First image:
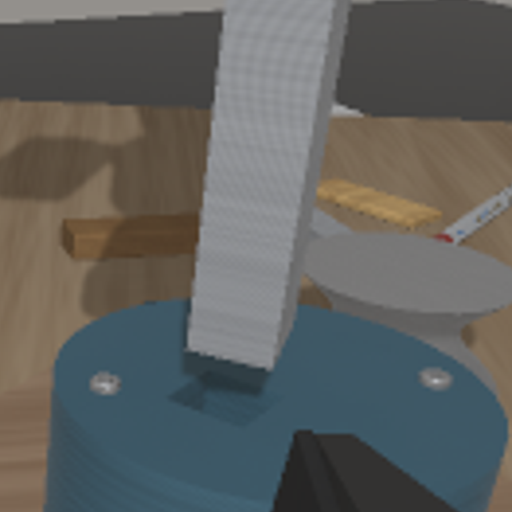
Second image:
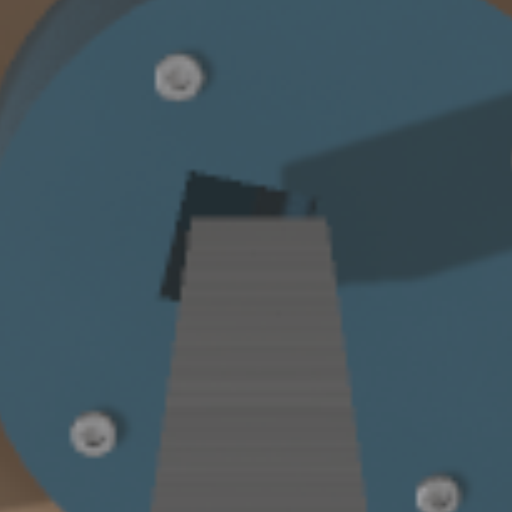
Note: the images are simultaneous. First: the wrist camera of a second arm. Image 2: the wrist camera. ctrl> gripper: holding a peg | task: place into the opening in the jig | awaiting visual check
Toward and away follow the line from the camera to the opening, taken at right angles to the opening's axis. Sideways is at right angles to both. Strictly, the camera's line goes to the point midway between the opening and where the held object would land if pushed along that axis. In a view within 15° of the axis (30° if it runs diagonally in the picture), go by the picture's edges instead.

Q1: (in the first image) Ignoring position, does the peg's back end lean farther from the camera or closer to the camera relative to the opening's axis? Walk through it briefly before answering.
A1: If it were straight, the peg would be seen about 65° from end-on
It's seen about 57° from end-on
Its back end leans 65 - 57 = 8° closer to the camera, so its tip points farther from the camera
So: closer
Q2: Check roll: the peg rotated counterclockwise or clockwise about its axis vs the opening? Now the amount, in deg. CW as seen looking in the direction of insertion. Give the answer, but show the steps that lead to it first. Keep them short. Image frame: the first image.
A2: Across its tip, its midline runs from [199, 328] to [282, 347]
Matched to the opening, that would run from [203, 323] to [278, 352]
So it's rolled about 14° counterclockwise
So: counterclockwise, 14°
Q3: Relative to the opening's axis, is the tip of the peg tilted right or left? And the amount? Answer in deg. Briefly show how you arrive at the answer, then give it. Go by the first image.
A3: Tip at [240, 338]
30 mm back along its center line: [268, 147]
If it were straight, that would be at [271, 136]
The difference has a component of 2.1 px left
At about 7.79 px/mm, that's 2.1 / 7.79 = 0.3 mm
Its back end leans asin(0.3 / 30) = 1° that way, so its tip points right
So: right, 1°
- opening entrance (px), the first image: [225, 397]
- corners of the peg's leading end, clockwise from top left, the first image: [211, 308], [293, 326], [272, 370], [186, 349]
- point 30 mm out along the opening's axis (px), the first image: [254, 207]
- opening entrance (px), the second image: [238, 247]
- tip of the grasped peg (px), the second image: [259, 281]
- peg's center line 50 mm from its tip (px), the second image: [259, 500]
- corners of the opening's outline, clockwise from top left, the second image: [189, 170], [318, 198], [285, 322], [158, 297]
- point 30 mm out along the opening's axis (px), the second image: [284, 340]
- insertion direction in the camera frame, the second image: [-0.14, -0.27, 0.95]
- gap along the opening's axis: 9.9 mm
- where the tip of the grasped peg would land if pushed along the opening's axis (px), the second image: [245, 254]
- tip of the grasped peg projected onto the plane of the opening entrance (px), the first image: [231, 396]
